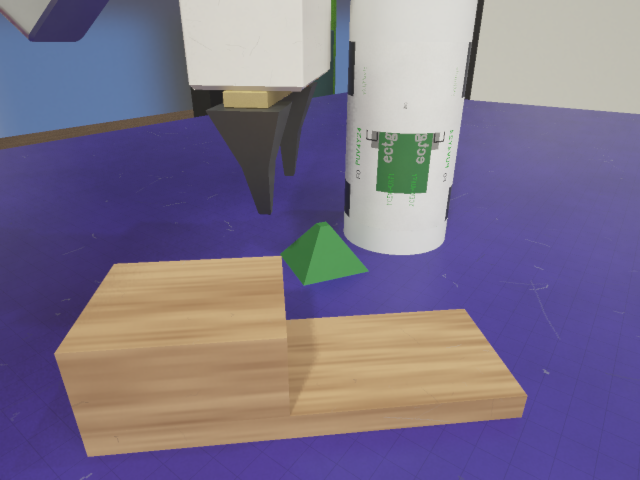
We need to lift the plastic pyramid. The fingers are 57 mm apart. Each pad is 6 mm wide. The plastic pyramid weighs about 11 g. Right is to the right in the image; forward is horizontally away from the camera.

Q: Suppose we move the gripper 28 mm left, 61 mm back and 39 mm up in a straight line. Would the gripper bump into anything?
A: No
